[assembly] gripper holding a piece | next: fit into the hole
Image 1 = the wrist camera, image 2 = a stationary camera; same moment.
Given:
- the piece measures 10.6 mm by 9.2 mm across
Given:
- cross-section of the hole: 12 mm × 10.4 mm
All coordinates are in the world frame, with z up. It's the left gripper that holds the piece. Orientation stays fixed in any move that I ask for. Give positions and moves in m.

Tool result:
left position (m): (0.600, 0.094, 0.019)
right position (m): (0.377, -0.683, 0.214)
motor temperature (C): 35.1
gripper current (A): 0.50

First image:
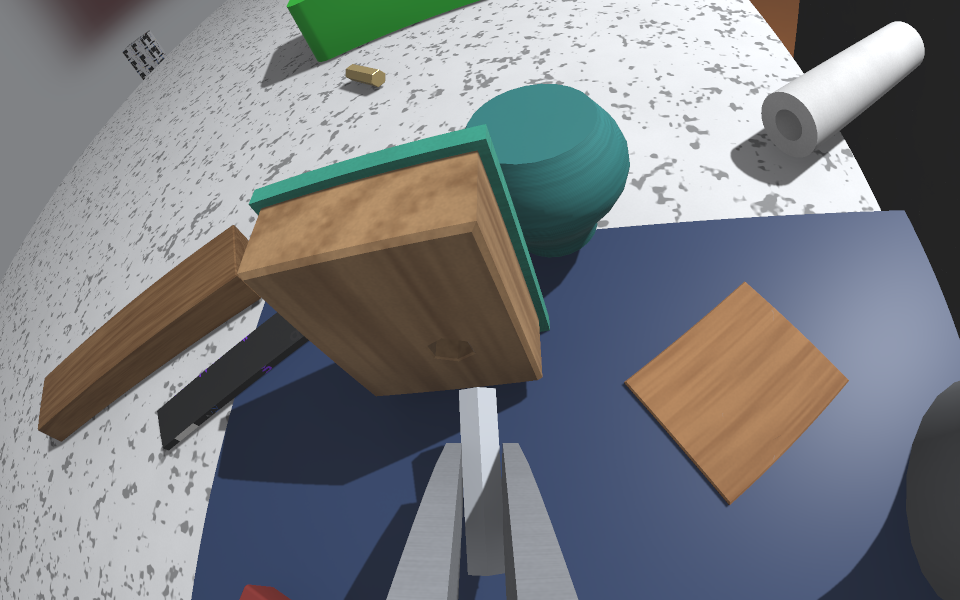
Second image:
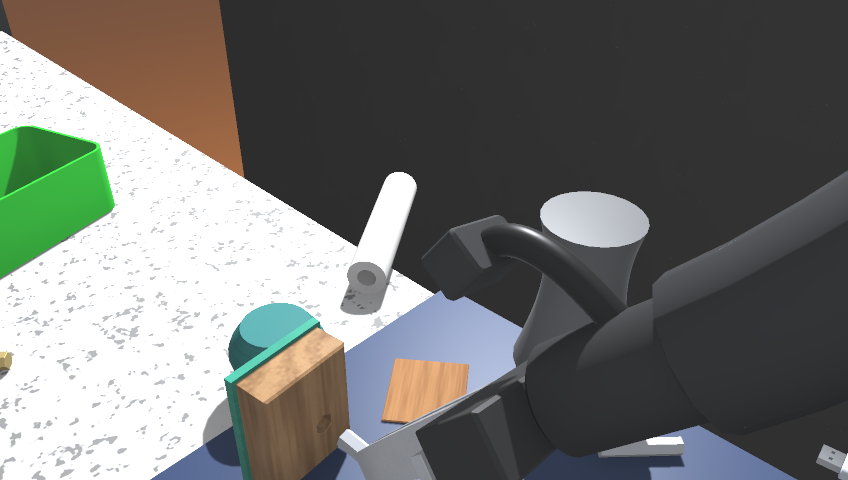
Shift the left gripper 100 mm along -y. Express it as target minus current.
(0.000, -0.100, 0.000)
